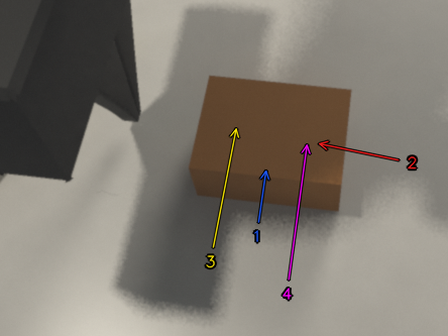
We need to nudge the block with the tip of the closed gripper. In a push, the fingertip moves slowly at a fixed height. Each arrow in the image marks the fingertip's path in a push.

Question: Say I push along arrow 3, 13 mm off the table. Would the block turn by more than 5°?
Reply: Yes
